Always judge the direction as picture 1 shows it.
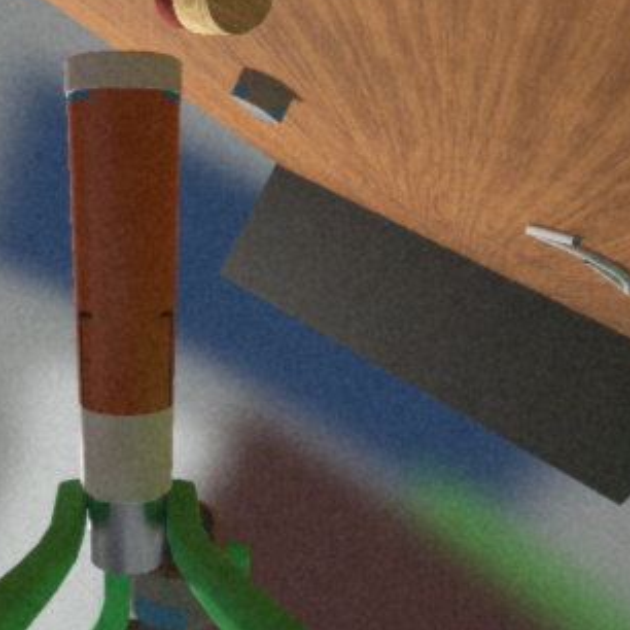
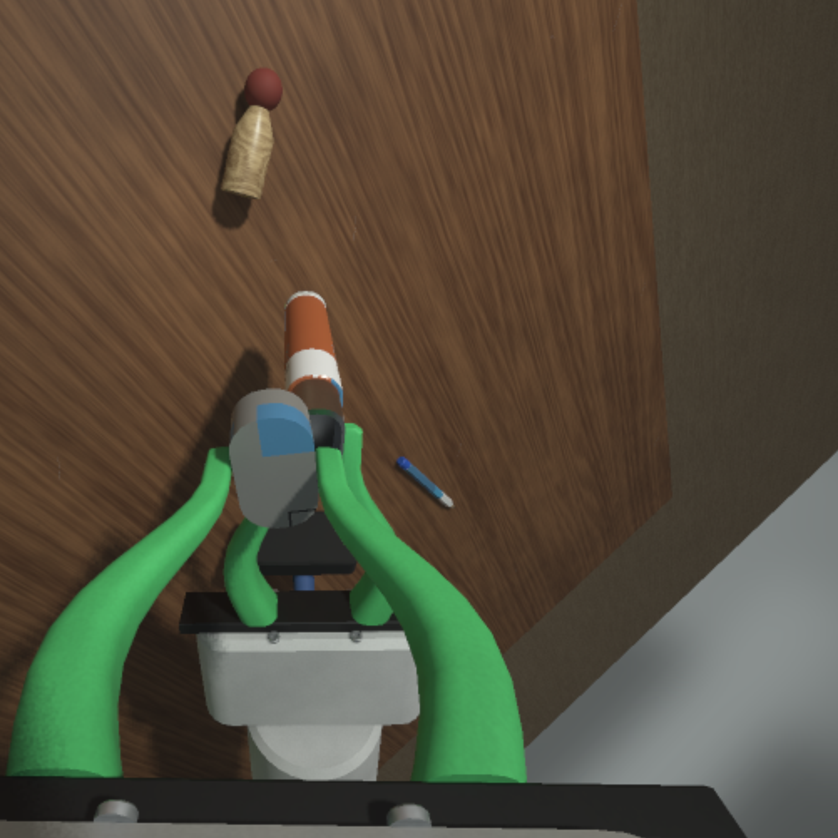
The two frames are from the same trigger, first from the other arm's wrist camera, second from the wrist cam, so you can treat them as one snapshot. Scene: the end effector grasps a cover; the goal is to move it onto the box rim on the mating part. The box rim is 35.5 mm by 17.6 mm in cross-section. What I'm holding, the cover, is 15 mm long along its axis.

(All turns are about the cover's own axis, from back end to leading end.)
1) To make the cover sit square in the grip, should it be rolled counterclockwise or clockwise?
counterclockwise
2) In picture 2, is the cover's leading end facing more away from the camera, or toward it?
away
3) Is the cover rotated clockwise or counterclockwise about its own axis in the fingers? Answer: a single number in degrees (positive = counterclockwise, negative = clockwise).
-6
